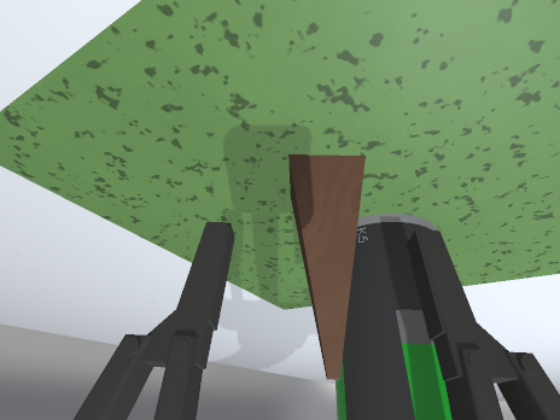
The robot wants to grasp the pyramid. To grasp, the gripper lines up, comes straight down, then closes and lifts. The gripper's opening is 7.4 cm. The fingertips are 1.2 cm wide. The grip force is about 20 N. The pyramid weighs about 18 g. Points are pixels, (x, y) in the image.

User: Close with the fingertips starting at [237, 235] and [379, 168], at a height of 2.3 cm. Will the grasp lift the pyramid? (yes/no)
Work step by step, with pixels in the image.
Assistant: Way in: clear.
The fingers overlap it by 2.1 cm from their tips.
They meet a corner or a slope.
That's too steep for friction to hold.
Answer: no
